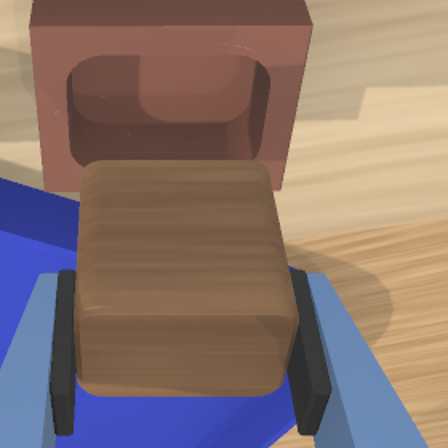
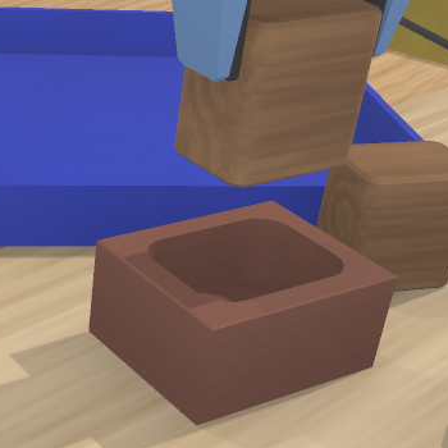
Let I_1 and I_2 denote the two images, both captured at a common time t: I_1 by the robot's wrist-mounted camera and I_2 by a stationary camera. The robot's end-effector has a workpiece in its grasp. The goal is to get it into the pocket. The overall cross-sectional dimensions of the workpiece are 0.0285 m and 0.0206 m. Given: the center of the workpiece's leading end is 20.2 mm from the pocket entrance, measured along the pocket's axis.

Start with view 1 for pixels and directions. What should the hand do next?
It's lined up and straight, so push it straight in.
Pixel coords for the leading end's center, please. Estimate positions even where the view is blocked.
(172, 204)
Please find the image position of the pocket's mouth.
(166, 118)
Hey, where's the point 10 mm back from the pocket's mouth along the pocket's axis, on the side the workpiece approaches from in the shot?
(169, 156)
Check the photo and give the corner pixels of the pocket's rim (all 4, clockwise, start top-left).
(64, 55), (275, 54), (256, 172), (71, 173)
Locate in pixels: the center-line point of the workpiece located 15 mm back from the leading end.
(178, 279)
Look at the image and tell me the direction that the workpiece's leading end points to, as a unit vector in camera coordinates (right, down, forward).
[0.00, -0.67, 0.74]
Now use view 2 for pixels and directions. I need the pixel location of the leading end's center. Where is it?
(260, 157)
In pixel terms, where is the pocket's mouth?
(245, 257)
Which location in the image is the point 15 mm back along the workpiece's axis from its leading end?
(275, 77)
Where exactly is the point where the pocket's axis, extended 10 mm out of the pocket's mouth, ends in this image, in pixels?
(254, 210)
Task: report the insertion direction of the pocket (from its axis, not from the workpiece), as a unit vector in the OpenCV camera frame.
[-0.06, 0.79, 0.61]
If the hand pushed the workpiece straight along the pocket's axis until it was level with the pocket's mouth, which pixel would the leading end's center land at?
(242, 255)
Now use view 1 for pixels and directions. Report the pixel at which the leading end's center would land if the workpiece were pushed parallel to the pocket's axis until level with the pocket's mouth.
(166, 122)
